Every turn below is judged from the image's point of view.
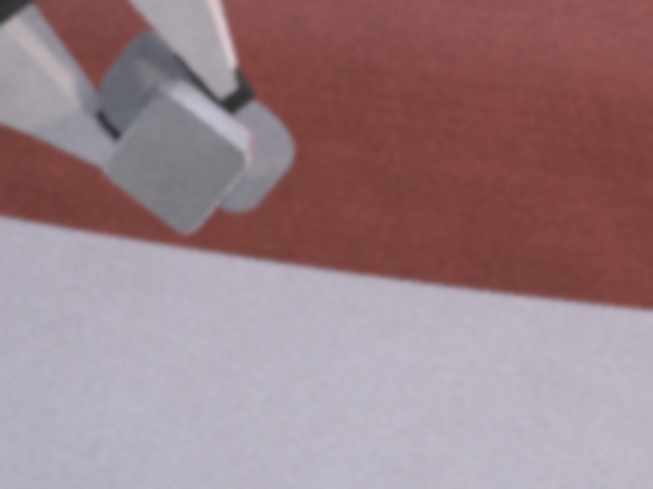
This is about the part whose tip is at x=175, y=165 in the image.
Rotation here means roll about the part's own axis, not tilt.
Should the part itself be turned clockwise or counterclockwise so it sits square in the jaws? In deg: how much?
clockwise, 14 deg
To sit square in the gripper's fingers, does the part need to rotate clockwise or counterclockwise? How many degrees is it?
clockwise, 14 deg
